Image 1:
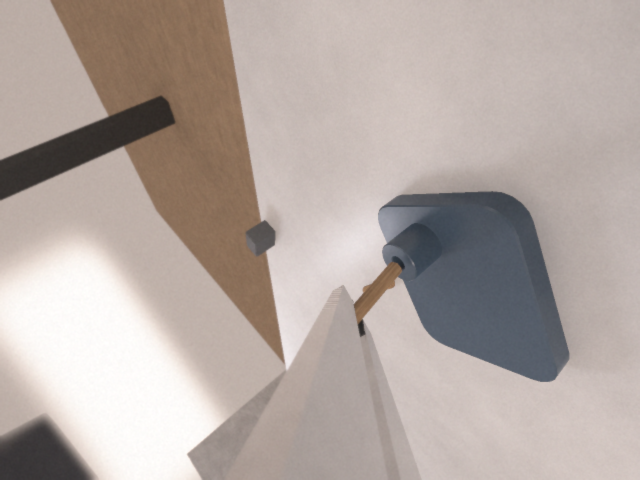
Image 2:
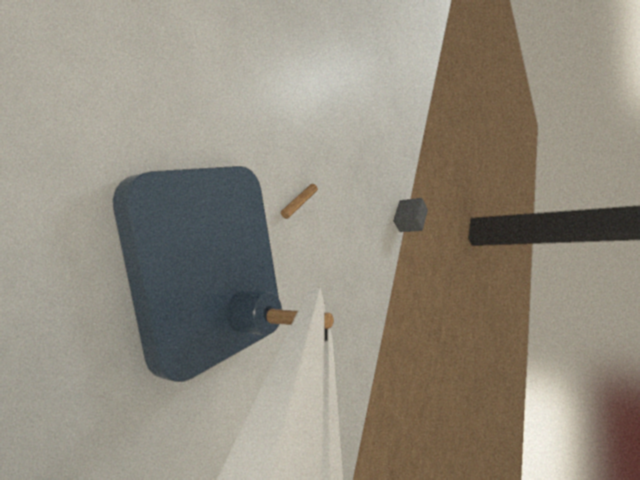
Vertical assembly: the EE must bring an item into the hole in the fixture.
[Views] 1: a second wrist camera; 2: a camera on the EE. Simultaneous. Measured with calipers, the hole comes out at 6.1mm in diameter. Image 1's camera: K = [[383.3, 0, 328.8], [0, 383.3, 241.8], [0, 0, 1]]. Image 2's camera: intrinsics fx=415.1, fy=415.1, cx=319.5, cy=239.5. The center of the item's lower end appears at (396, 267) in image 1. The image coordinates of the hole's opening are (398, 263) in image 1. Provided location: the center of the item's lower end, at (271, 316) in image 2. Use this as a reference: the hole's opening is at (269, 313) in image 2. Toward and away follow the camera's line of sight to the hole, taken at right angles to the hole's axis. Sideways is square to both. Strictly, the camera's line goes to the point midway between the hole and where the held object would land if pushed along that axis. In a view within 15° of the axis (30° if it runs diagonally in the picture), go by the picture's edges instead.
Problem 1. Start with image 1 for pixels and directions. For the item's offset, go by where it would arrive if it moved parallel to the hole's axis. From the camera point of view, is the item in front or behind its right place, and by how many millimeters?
In front, 1.6 mm

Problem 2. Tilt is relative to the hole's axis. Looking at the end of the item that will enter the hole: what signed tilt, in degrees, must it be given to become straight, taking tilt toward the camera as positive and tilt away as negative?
5°

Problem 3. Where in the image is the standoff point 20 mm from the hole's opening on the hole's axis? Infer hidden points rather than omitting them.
(362, 292)

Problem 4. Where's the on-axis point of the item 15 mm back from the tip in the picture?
(374, 292)

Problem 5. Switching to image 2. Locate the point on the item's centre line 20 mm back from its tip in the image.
(305, 318)

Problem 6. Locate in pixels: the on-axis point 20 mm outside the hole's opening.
(307, 316)

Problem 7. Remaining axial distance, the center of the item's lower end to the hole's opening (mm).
2.8 mm

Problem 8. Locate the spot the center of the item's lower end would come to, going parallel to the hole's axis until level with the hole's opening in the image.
(266, 315)

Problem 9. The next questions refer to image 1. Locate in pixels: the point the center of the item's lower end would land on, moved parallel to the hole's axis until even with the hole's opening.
(400, 263)
